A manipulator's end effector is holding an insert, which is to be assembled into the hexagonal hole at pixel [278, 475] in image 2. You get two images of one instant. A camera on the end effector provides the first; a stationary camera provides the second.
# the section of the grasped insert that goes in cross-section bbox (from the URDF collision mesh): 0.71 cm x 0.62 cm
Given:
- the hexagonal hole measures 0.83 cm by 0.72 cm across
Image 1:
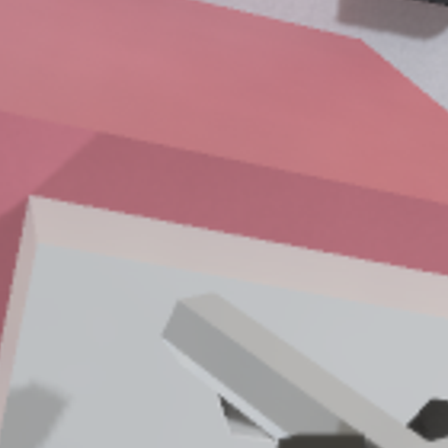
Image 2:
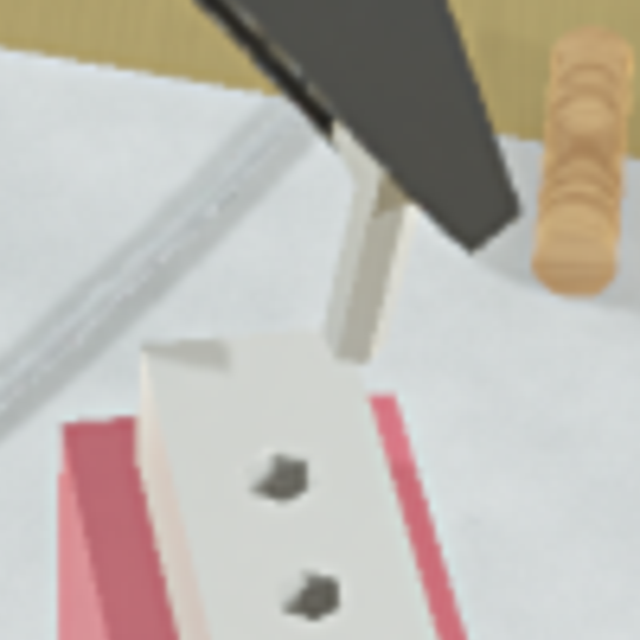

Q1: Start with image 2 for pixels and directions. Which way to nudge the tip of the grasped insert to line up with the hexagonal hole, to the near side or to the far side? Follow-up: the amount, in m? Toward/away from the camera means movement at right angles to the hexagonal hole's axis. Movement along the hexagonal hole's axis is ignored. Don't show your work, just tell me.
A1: 0.0116 m to the near side
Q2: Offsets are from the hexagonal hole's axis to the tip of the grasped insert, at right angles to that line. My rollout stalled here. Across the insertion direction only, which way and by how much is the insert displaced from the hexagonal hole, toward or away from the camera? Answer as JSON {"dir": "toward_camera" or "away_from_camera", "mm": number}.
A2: {"dir": "away_from_camera", "mm": 11.6}
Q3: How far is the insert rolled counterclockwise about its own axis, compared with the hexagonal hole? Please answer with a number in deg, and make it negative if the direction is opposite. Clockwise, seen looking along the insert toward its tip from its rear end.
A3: 15
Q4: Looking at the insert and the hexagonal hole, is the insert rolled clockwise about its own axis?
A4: No
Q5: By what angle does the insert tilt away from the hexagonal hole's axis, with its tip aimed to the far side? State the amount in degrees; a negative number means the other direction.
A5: 21
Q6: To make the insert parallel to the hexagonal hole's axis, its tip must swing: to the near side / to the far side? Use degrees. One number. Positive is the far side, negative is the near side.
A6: -21
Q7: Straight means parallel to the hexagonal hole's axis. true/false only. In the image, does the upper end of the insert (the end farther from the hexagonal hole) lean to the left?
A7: false
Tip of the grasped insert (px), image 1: (195, 326)
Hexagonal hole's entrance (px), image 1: (259, 403)
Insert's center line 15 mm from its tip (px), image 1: (281, 390)
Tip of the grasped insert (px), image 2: (354, 339)
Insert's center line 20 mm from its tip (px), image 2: (376, 245)
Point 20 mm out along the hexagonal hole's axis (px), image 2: (285, 332)
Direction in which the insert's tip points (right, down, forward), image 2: [-0.11, 0.51, 0.85]
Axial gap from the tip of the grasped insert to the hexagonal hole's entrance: 0.0099 m
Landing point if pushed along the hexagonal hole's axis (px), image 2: (350, 409)
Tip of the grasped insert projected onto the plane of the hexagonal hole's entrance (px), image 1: (182, 293)
